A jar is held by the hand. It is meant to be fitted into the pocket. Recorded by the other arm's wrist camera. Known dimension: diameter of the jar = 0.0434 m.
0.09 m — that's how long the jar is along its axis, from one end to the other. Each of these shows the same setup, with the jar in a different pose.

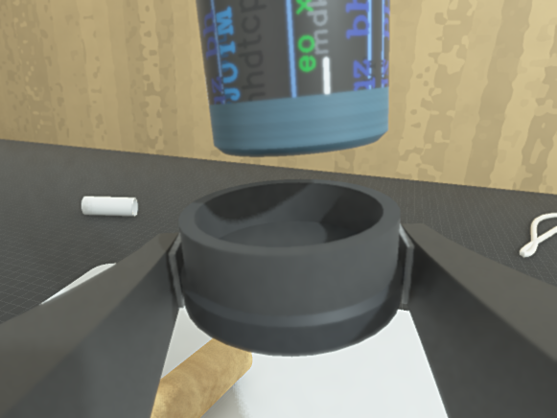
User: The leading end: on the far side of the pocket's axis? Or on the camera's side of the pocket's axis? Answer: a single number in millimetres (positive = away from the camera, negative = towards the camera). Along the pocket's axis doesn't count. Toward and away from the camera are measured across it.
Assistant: 8
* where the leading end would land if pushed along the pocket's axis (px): (300, 197)

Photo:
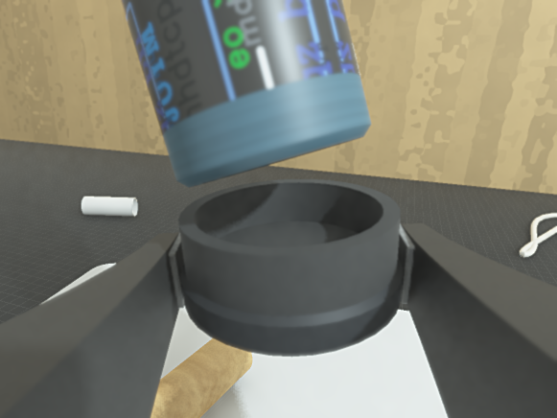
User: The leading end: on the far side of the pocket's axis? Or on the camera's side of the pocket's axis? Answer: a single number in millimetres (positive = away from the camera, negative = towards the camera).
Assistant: -7
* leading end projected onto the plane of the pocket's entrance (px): (276, 219)

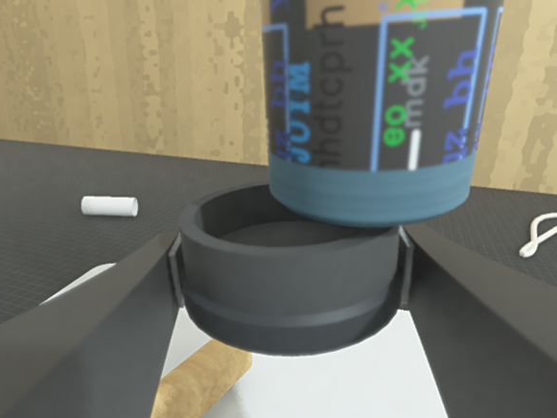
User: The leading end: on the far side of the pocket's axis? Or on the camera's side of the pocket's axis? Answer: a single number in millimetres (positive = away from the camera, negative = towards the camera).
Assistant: -3
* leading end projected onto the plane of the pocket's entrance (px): (362, 211)

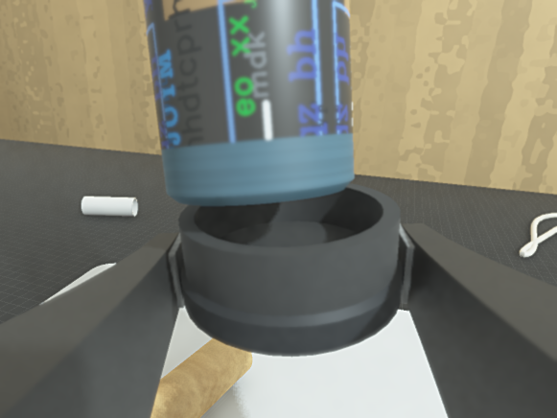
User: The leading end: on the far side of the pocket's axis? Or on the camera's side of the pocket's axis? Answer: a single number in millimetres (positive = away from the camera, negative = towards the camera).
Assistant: -4
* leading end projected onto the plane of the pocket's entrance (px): (261, 215)

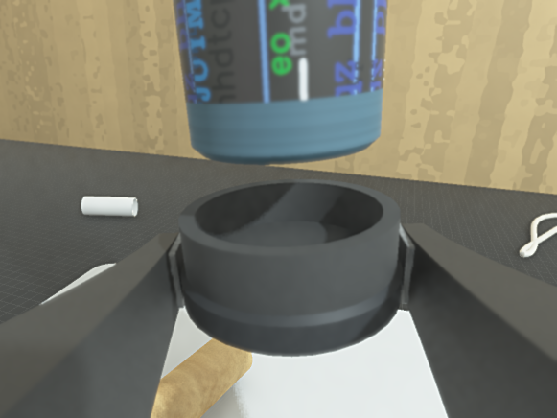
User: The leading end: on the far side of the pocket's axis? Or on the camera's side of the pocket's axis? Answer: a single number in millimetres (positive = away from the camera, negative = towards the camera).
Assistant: 0
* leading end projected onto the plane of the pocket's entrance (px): (286, 208)

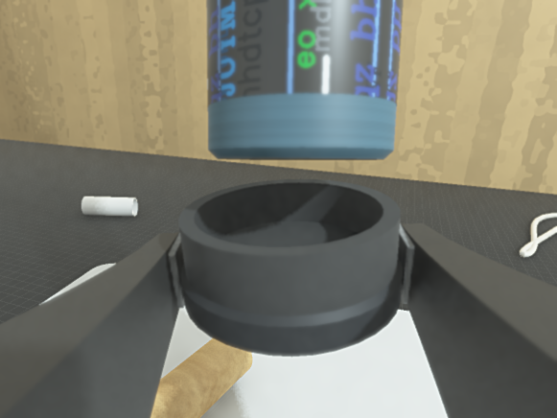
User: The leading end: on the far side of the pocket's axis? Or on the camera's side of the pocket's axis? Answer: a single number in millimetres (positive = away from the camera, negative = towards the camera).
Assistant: 1
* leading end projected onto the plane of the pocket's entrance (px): (299, 206)

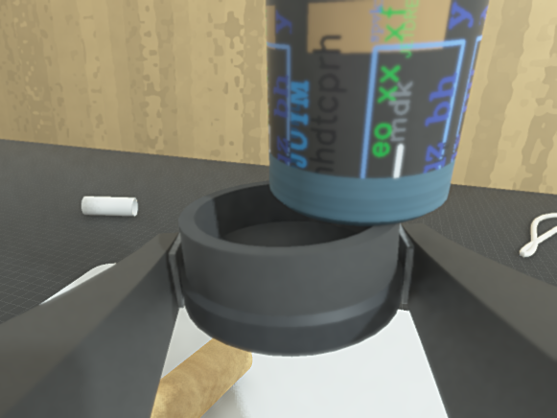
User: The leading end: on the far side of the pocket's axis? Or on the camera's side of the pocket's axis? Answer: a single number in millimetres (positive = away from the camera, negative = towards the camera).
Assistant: 7
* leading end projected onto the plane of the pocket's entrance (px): (353, 198)
